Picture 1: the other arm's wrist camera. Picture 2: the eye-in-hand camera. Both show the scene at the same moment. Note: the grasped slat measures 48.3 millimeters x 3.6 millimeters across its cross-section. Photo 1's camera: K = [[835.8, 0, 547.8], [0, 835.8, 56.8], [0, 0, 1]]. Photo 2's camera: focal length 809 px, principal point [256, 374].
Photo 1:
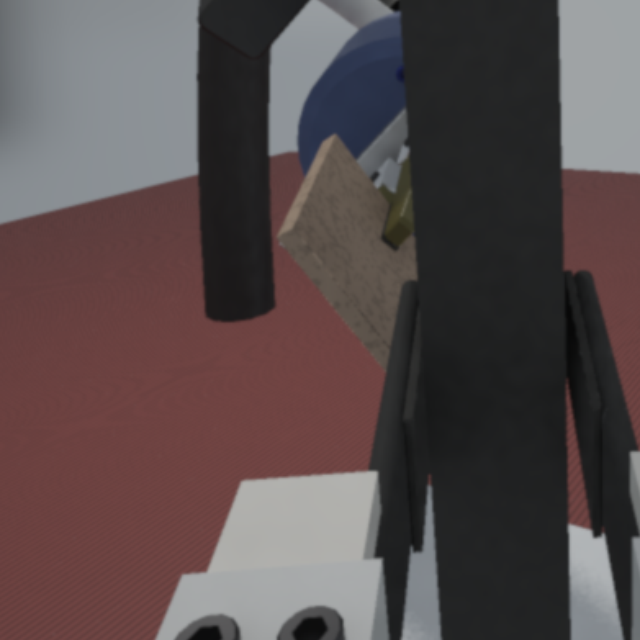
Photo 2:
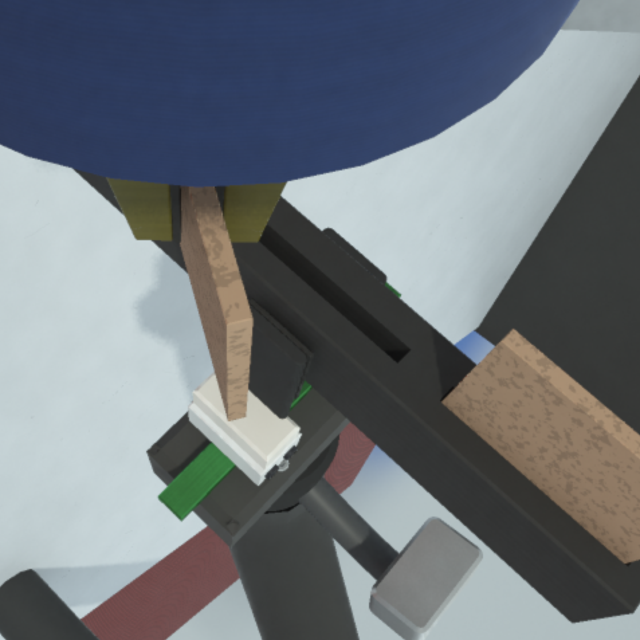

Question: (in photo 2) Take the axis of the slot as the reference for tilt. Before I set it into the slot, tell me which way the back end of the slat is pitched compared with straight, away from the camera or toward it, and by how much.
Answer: Toward the camera by 5°
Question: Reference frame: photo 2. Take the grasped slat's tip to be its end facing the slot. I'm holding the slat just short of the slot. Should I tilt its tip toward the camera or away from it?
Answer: Toward the camera.
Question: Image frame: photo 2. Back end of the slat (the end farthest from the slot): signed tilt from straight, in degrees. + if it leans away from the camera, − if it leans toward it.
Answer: -5°
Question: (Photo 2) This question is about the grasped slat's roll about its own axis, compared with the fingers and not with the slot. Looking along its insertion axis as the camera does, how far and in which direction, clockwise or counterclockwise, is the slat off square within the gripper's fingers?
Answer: It's 14° counterclockwise off square in the fingers.
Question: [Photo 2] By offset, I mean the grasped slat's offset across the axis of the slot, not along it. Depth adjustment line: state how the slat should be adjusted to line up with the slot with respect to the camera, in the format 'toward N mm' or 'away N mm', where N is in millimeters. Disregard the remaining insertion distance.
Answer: away 17.6 mm
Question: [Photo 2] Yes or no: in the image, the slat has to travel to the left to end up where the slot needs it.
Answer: No
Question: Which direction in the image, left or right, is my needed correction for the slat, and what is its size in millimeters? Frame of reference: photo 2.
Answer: Right, 21.6 mm
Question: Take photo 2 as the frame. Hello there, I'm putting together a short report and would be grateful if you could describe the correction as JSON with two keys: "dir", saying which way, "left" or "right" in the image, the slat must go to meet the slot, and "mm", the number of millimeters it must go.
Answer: {"dir": "right", "mm": 21.6}
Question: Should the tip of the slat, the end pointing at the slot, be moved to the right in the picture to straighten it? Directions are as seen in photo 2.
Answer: No
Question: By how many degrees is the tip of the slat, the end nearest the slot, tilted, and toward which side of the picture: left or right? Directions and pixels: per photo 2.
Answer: 4° to the right
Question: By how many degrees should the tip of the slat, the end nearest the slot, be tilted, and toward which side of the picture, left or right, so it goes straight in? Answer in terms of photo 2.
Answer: 4° to the left
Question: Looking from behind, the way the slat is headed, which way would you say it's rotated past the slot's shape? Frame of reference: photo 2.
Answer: Clockwise.
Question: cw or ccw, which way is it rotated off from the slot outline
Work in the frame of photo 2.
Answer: cw
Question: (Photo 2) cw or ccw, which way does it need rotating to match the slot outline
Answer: ccw
